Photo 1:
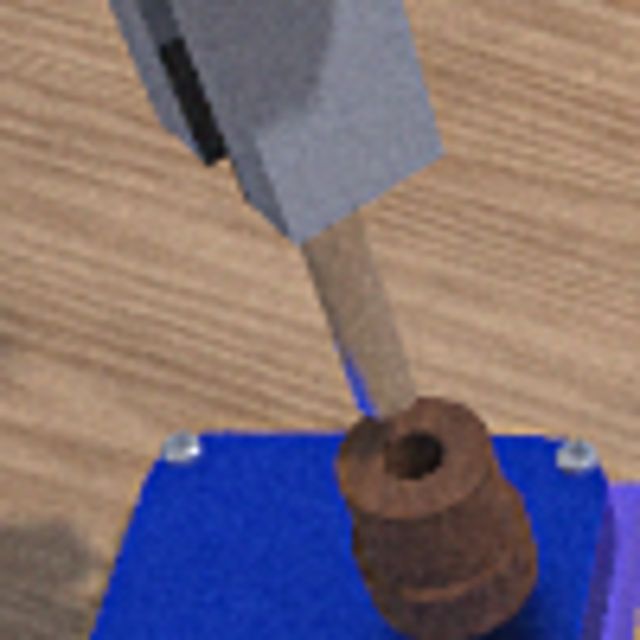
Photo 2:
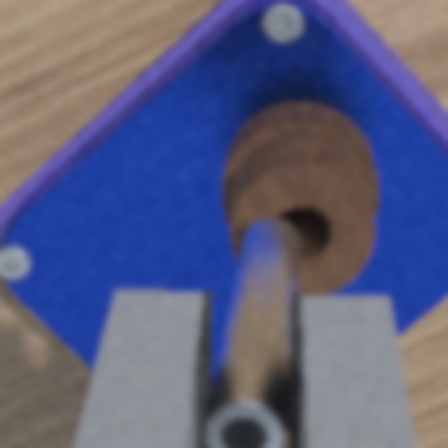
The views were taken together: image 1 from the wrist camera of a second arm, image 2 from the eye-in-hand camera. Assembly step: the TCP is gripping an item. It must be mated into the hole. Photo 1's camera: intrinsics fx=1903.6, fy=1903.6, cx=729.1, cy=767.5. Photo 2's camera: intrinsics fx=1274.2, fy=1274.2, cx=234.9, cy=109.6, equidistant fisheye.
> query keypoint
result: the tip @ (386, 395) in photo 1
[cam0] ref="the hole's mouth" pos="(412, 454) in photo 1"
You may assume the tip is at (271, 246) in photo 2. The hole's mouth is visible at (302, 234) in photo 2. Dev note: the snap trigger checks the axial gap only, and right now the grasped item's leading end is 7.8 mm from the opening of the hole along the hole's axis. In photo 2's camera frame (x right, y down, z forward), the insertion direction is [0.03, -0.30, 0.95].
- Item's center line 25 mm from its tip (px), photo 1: (339, 258)
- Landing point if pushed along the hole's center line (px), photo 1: (399, 431)
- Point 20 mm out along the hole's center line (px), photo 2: (305, 287)
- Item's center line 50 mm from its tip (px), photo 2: (249, 402)
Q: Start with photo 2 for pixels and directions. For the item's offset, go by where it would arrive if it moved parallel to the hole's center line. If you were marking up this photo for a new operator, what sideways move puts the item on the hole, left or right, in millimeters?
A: Right, 4.8 mm
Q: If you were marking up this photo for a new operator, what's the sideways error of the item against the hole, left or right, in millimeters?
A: Left, 4.8 mm
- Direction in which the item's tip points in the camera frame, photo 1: [0.10, 0.57, 0.82]
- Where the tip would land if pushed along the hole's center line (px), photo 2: (272, 226)
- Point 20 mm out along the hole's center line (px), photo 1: (377, 357)
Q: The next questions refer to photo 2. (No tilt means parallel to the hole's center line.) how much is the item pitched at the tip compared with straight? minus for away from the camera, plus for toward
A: -2°
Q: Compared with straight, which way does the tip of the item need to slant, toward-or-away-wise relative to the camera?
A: Toward the camera
